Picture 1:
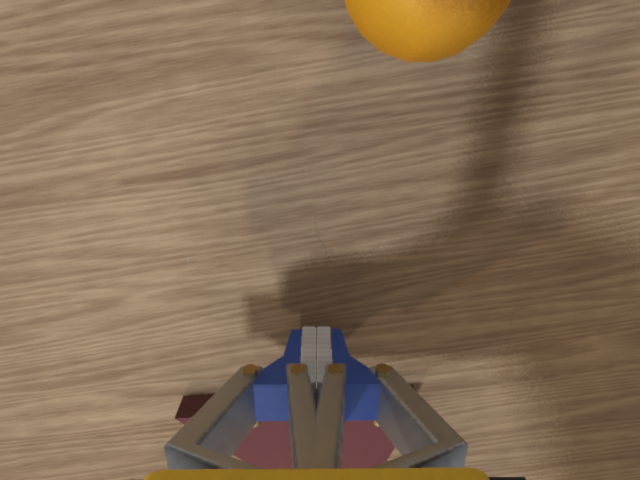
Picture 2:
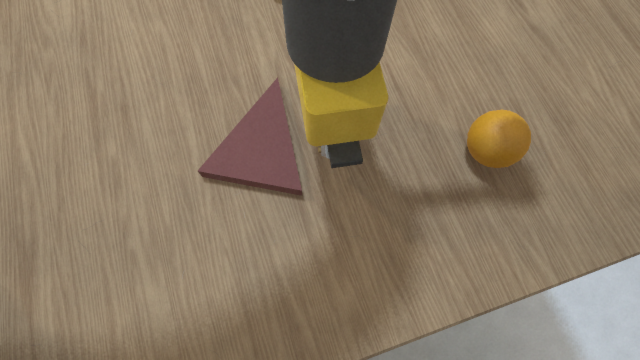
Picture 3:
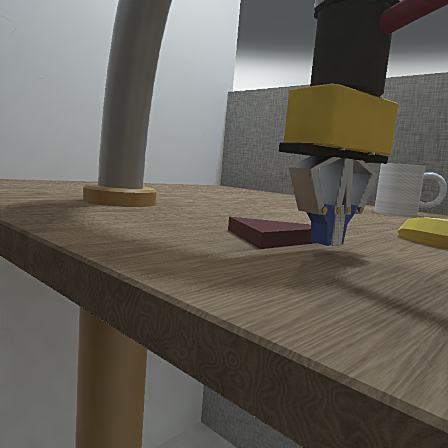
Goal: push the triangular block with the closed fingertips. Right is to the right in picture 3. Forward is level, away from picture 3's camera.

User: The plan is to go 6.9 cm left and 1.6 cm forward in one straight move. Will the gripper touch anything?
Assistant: Yes.
